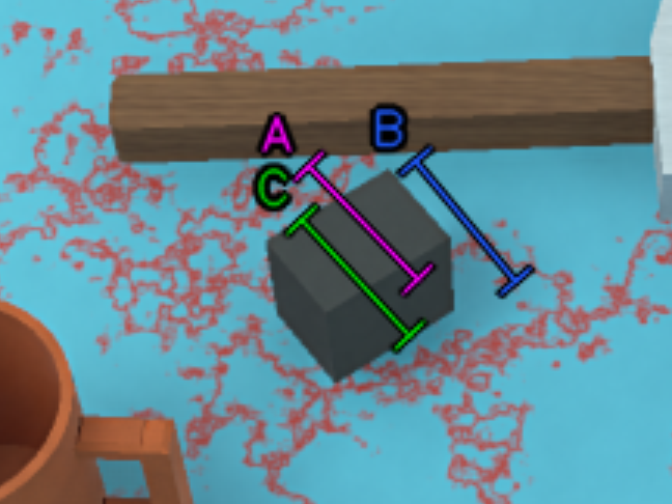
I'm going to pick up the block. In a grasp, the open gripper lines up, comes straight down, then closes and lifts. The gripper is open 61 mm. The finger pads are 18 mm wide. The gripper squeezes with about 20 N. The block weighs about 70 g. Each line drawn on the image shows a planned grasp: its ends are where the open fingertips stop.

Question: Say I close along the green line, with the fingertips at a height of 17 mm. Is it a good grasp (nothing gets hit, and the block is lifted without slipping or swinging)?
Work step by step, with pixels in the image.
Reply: Open fingertips: [301, 220] and [409, 335]
Way in: clear.
The fingers overlap it by 27 mm from their tips.
Width at the pads: 35 mm
Once gripped, the pads press on it head-on.
Weight: about 70 g
Center of mass: [362, 276], 1 mm horizontally from the middle of where it's gripped
The pads can hold that.
Answer: Yes.
